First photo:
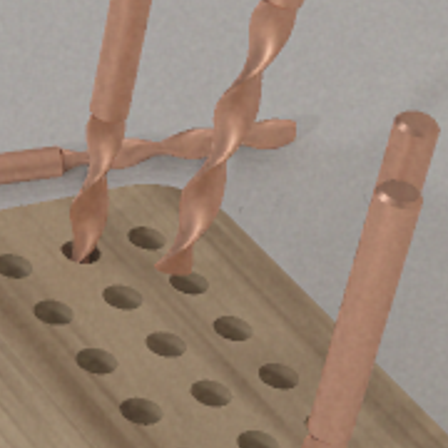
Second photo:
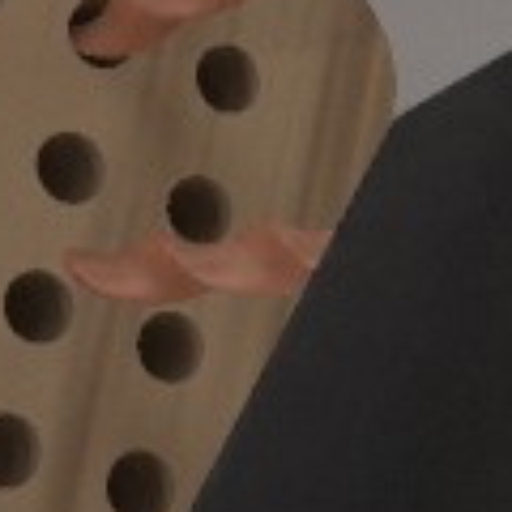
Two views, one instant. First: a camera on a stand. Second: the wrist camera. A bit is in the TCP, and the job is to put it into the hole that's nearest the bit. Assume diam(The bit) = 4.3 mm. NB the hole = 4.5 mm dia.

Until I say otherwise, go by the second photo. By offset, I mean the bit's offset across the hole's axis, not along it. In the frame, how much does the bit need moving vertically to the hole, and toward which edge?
0.9 mm, toward the bottom edge

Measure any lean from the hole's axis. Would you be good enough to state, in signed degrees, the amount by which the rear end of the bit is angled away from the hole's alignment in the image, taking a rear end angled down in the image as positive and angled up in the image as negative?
+7°

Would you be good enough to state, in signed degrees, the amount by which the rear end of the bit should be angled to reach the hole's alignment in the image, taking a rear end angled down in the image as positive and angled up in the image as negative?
-7°

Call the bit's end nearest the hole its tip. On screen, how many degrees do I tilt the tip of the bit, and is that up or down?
7°, down

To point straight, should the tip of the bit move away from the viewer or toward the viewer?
away

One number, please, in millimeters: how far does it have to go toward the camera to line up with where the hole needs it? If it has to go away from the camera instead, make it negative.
-0.9 mm

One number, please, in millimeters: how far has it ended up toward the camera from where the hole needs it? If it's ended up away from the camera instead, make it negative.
+0.9 mm

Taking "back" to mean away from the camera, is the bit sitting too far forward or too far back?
too far forward
